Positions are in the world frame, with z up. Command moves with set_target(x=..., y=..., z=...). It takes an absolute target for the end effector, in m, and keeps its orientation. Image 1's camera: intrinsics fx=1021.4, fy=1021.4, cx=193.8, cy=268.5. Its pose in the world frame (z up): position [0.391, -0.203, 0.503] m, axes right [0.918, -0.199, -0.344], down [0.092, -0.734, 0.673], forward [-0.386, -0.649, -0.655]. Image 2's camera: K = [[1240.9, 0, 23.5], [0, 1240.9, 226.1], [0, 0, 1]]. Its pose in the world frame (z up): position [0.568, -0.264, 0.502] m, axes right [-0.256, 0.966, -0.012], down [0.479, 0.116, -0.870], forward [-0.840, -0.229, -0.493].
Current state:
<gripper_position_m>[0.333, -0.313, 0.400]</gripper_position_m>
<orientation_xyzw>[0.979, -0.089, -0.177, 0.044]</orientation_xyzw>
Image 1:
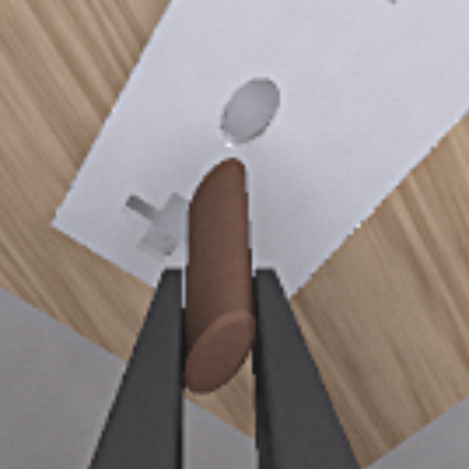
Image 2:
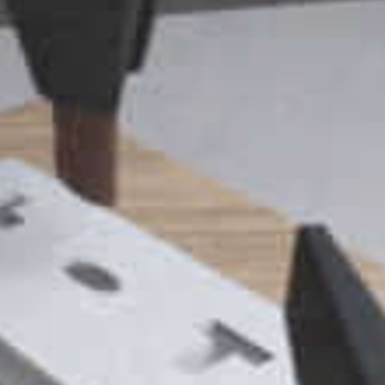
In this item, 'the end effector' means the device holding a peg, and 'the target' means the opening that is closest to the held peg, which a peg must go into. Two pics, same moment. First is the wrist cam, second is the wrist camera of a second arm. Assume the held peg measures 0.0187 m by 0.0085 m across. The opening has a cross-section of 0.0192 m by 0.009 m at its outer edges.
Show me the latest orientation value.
[0.979, -0.089, -0.177, 0.044]
